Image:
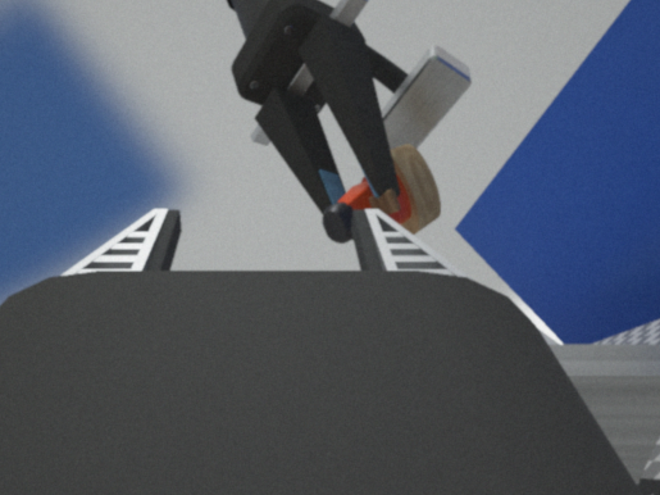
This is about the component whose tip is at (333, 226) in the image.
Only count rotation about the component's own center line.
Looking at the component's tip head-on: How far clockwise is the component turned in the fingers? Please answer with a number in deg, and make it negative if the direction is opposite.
24
